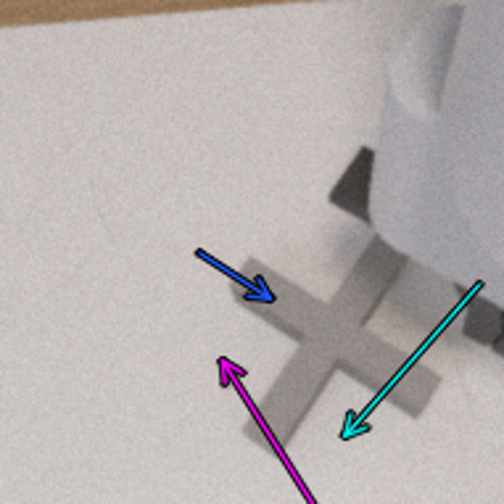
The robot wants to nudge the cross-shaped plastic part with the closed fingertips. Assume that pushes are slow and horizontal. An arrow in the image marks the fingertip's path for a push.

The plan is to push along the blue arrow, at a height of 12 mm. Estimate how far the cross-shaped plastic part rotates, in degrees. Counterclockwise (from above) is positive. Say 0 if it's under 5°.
0
